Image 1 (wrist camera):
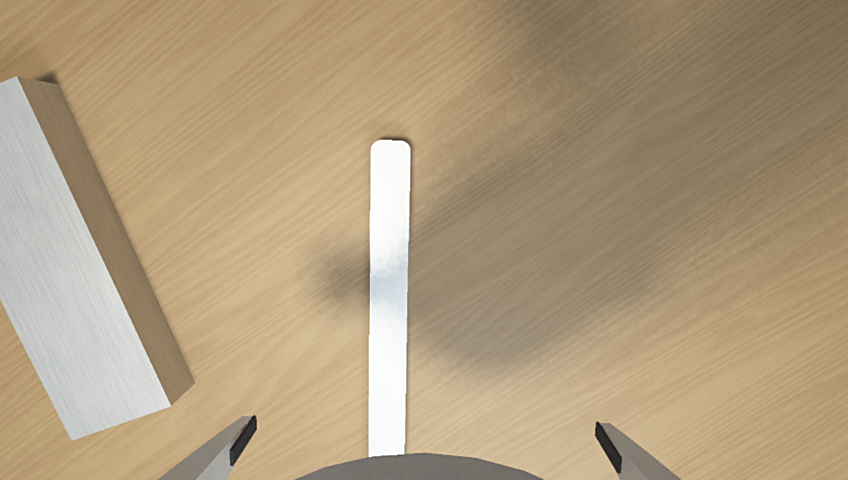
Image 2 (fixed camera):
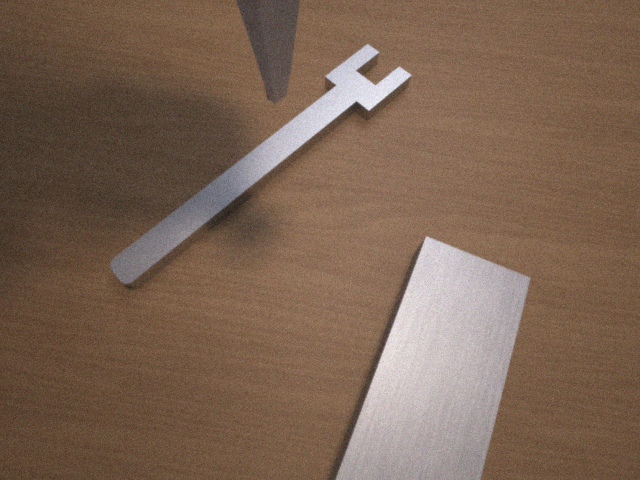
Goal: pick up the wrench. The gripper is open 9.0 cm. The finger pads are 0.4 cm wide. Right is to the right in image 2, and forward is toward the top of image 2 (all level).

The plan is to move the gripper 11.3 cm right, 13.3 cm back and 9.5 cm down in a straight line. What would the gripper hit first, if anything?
The solid steel bar
